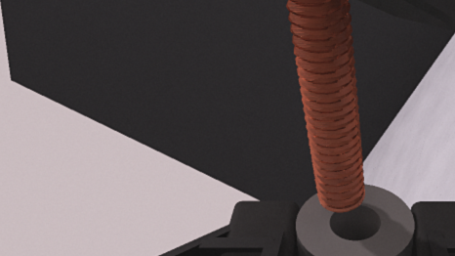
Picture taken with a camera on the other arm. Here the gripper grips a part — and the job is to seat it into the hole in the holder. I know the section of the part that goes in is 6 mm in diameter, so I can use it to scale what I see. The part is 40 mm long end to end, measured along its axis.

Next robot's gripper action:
Tilt the part's rear end 4° right and 4° away from the camera, pivoting on its leading end. Shift the part 2 mm right and 3 mm towards the camera. Then push it straight in.
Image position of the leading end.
(341, 196)
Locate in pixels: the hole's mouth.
(355, 222)
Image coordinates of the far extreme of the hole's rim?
(354, 204)
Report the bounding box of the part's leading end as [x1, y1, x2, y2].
[318, 180, 365, 213]
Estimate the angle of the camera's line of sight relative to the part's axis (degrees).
45
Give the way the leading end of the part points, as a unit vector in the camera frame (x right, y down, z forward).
[0.06, 0.70, 0.71]
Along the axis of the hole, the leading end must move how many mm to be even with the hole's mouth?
1 mm
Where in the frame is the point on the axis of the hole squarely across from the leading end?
(355, 214)
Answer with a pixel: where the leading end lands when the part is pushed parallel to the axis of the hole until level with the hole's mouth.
(342, 203)
